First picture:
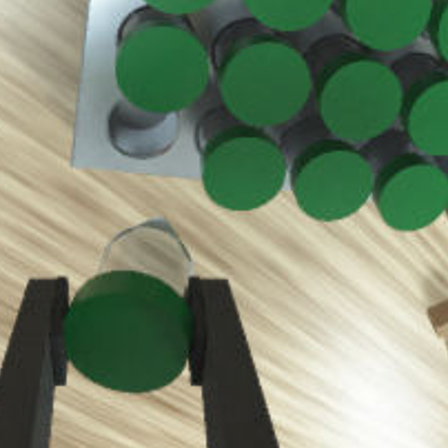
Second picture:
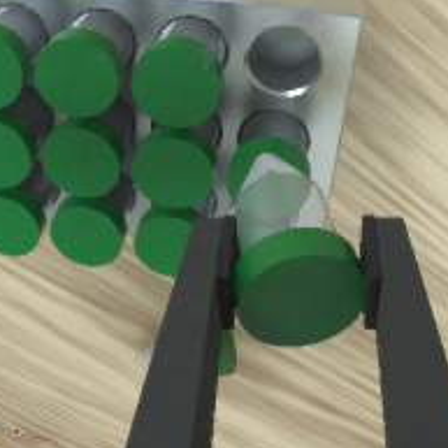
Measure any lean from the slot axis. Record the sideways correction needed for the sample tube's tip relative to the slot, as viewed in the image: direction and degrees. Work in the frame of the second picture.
Right, 12.7°
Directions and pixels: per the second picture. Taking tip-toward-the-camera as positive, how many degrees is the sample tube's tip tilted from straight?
1.6 degrees
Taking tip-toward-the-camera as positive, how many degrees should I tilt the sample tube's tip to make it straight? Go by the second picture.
-1.6 degrees
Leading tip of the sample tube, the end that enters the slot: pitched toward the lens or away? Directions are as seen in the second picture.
Toward the lens
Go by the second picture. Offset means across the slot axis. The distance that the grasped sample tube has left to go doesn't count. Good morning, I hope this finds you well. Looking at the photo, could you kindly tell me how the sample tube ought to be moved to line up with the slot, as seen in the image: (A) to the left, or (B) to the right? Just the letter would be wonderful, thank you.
B
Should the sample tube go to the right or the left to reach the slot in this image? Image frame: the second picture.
The right
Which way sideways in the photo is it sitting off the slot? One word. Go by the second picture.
left
